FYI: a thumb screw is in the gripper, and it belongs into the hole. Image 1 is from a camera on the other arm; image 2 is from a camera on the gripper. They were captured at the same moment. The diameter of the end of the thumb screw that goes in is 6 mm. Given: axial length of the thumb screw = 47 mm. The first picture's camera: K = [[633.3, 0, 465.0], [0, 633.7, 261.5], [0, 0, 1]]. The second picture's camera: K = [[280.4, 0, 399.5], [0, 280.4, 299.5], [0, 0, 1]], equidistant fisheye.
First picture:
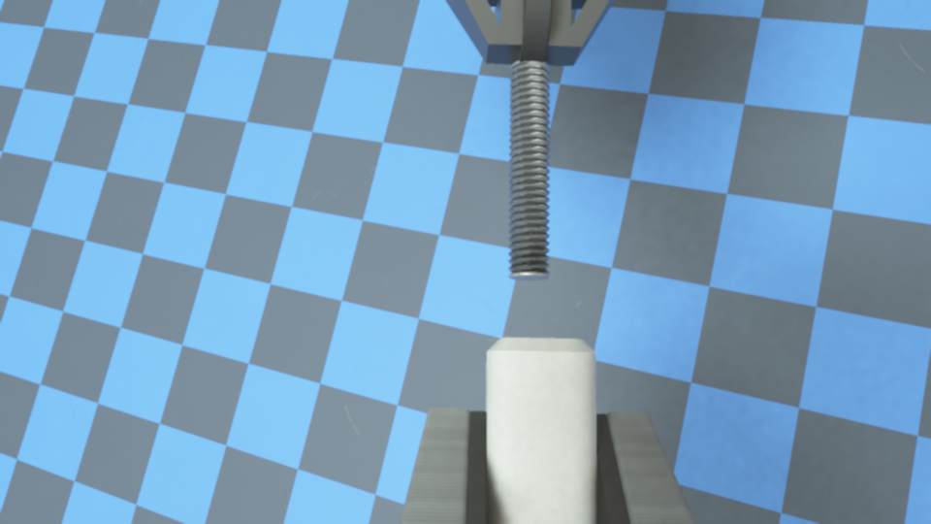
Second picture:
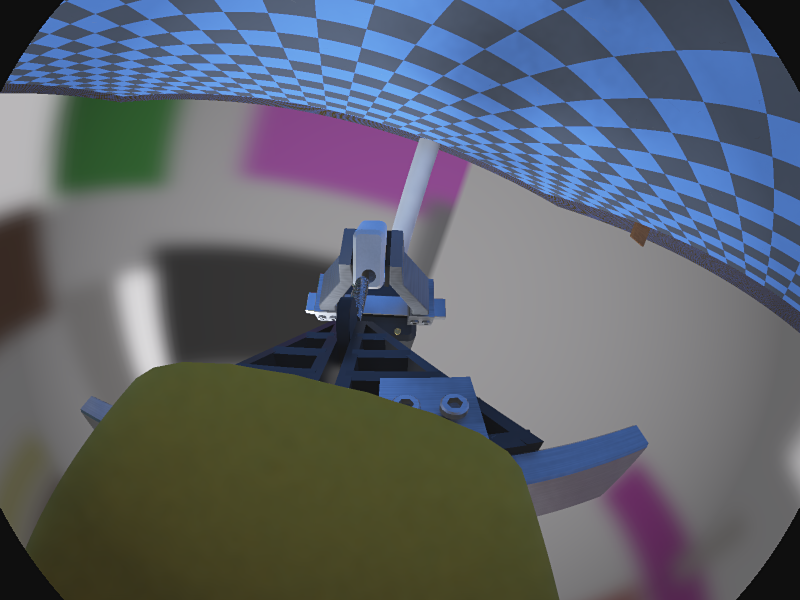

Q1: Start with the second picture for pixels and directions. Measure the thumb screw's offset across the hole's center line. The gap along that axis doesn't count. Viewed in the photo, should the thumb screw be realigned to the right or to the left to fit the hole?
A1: Right
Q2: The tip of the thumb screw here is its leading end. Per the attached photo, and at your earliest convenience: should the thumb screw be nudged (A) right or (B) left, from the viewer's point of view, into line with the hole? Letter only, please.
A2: A
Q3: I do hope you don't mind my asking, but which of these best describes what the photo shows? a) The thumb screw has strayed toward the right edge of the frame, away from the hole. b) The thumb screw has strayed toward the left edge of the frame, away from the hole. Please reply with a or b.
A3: b
